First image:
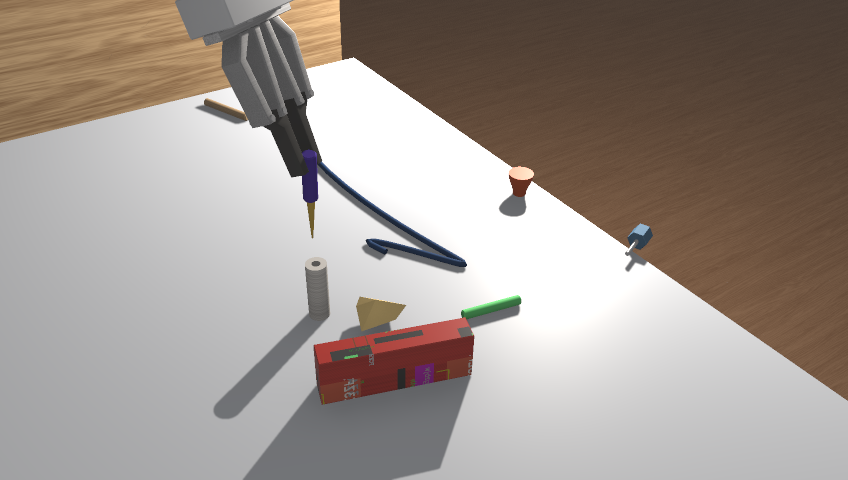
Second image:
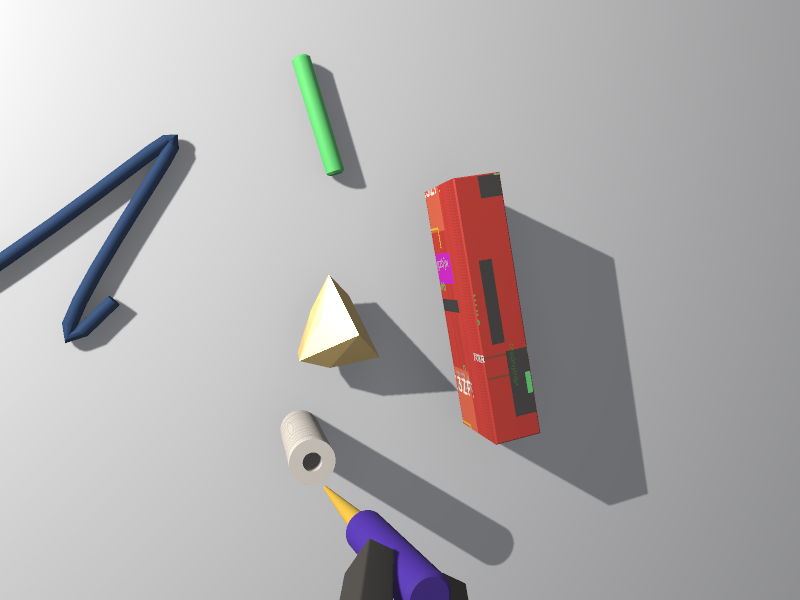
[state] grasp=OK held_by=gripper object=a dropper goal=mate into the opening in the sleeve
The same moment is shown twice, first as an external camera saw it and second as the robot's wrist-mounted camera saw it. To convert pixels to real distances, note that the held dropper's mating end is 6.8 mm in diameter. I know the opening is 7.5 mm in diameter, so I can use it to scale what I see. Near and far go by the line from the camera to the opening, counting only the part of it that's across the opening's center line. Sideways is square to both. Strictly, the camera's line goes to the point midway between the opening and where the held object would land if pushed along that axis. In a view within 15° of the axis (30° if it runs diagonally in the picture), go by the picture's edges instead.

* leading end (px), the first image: (312, 237)
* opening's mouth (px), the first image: (315, 263)
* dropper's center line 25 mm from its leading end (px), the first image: (311, 214)
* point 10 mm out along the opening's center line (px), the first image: (315, 253)
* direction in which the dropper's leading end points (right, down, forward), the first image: [-0.06, 0.72, 0.69]
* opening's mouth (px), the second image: (312, 462)
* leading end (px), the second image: (325, 487)
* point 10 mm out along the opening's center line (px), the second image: (315, 470)
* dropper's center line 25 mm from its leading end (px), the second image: (347, 511)
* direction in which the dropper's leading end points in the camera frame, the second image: [-0.39, 0.00, 0.92]
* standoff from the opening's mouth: 27 mm
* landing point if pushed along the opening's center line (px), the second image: (315, 464)
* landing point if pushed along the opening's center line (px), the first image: (314, 264)

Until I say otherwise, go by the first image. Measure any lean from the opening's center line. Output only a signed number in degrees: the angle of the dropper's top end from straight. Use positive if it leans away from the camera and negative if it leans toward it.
-8

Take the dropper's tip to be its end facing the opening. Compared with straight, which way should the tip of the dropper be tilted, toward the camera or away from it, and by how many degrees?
Toward the camera, 8°

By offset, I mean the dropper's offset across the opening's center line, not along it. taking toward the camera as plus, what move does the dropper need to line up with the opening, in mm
-1 mm

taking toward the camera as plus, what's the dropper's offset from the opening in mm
+1 mm

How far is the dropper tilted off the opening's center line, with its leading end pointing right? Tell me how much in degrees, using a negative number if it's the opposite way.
-1

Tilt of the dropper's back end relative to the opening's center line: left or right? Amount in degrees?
1° right

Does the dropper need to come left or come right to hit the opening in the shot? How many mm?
Right, 1 mm

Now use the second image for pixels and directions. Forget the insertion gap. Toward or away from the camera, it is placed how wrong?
Too far away from the camera

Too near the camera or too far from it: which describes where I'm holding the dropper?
Too far from it.
